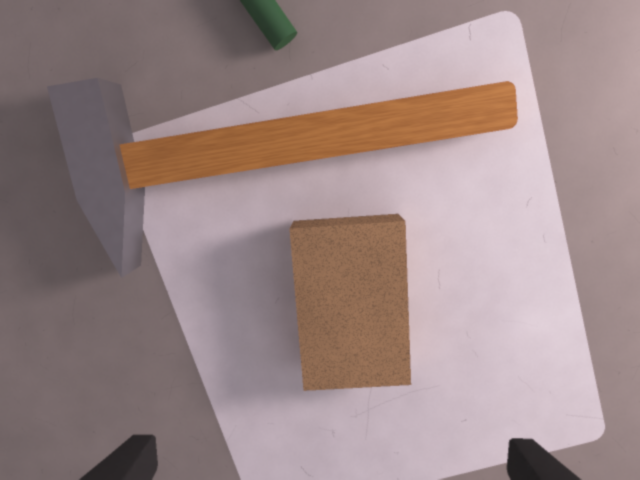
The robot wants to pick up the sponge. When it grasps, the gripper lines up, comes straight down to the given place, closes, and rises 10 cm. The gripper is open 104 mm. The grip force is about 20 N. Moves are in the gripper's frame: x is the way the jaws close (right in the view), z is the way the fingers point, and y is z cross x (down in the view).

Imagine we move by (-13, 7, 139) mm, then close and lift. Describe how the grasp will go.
A finger hits the sponge on the way in.

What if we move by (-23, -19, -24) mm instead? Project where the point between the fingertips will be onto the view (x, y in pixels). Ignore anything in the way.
(232, 448)

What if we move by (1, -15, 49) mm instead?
(332, 338)
